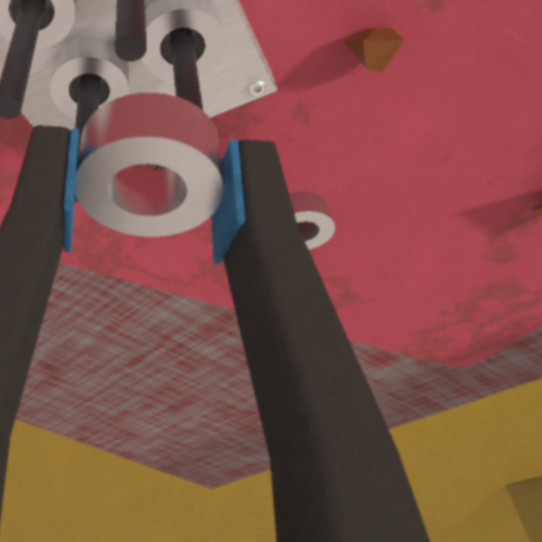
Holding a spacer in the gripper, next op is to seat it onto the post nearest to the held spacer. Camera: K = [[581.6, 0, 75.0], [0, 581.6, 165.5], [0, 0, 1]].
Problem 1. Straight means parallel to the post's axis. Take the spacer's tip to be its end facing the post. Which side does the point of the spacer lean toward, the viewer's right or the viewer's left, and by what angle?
The viewer's right, 2.9°
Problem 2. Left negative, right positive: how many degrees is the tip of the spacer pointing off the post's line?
2.9°
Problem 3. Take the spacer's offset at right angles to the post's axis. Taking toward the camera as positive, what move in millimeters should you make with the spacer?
6 mm
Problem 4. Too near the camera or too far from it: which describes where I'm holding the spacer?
Too far from it.
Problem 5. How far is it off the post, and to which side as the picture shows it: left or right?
3 mm to the right
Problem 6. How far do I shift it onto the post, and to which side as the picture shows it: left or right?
3 mm to the left
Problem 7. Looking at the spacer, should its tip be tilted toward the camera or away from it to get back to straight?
away
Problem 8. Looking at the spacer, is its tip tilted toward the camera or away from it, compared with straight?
toward
